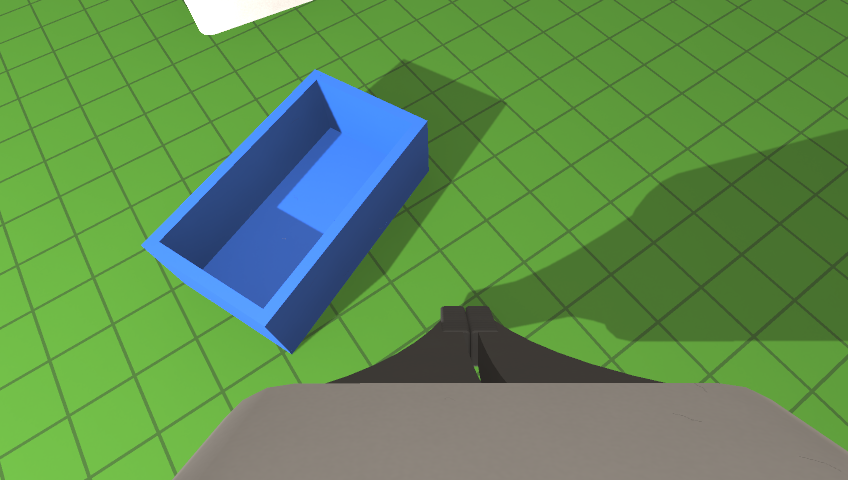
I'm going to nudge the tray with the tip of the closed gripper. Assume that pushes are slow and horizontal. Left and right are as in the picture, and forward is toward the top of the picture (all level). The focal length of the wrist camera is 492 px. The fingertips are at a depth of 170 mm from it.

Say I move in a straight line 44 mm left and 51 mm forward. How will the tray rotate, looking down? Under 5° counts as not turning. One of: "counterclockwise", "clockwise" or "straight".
counterclockwise

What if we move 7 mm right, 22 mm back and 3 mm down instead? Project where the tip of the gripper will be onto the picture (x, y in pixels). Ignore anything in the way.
(487, 387)

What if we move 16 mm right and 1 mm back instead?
(510, 323)
